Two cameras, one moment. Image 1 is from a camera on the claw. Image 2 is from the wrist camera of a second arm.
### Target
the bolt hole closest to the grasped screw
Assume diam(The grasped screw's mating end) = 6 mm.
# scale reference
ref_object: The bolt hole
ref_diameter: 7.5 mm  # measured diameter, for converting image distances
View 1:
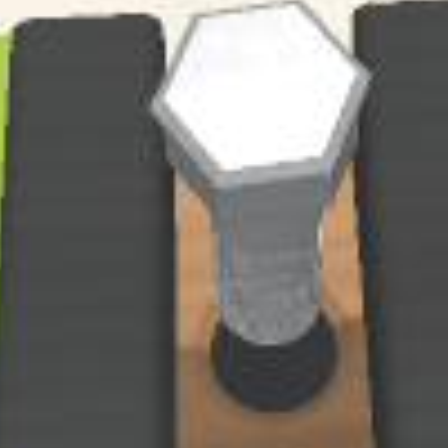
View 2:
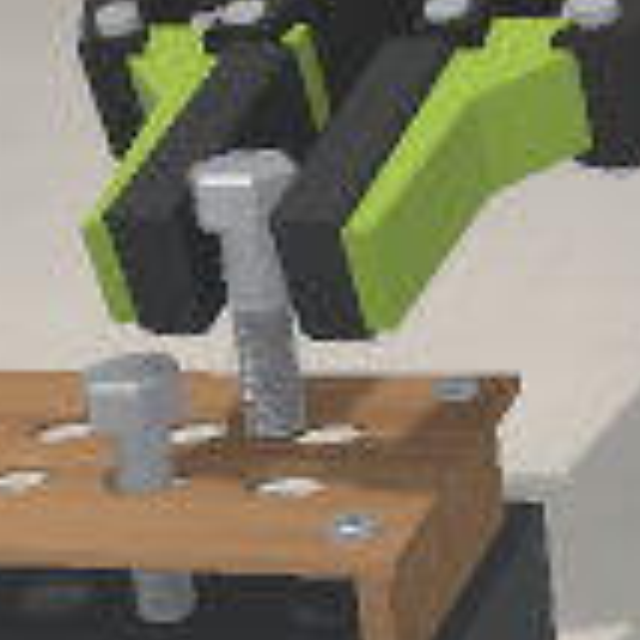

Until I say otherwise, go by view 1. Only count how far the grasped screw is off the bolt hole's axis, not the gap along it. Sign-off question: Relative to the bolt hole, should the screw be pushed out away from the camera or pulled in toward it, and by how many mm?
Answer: In toward the camera, 0.6 mm

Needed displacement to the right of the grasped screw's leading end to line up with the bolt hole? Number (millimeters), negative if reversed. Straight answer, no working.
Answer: +0.1
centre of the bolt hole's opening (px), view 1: (273, 344)
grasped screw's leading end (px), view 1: (269, 296)
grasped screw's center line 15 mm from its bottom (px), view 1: (264, 183)
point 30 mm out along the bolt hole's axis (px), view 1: (262, 114)
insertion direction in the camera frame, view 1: [0.00, 0.60, 0.80]
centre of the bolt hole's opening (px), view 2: (285, 478)
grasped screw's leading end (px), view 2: (276, 426)
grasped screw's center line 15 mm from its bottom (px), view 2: (256, 278)
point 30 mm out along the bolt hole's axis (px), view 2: (246, 181)
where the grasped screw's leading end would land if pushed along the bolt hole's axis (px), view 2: (283, 480)
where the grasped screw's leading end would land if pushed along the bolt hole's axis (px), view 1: (271, 334)
